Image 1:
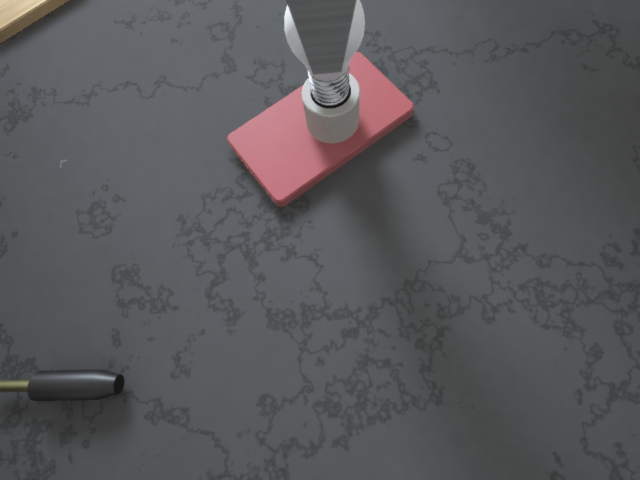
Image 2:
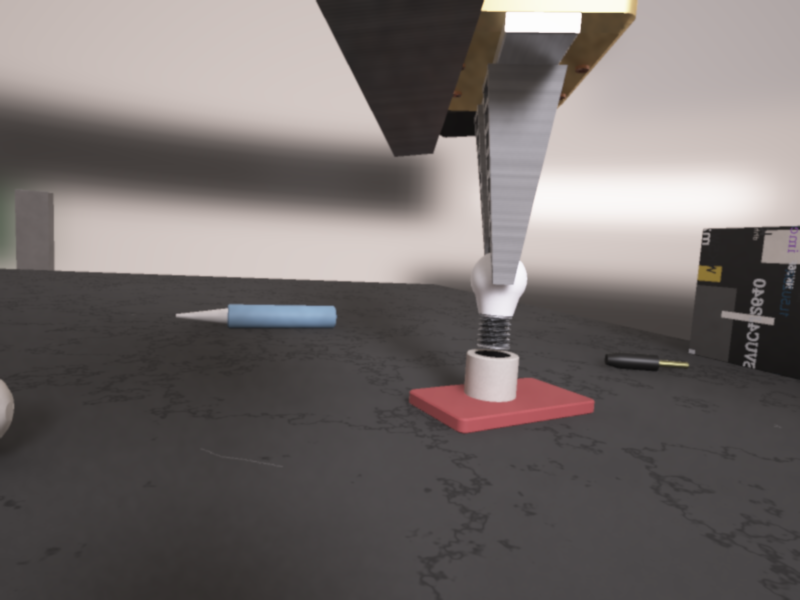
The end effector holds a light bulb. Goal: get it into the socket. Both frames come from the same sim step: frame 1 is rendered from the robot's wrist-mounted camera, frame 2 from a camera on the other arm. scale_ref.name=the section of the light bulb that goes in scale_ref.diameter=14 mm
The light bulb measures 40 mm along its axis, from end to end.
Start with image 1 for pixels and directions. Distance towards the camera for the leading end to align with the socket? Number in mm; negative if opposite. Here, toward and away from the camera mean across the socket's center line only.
-1
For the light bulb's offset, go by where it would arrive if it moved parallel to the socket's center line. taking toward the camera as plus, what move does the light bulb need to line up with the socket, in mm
-1 mm
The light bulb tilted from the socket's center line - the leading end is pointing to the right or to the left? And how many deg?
right, 1°
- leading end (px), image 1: (330, 89)
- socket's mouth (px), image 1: (330, 91)
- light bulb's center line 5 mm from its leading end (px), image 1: (329, 80)
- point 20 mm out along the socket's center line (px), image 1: (327, 47)
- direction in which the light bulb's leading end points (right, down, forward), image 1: [0.08, 0.24, 0.97]
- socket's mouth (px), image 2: (492, 353)
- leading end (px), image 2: (492, 347)
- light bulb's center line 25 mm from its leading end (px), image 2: (497, 288)
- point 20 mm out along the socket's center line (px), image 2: (496, 306)
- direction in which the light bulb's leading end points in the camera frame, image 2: [-0.08, 1.00, 0.03]
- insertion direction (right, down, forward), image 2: [-0.06, 0.99, 0.10]
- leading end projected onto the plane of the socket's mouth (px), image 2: (492, 353)
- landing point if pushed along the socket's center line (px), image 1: (330, 94)
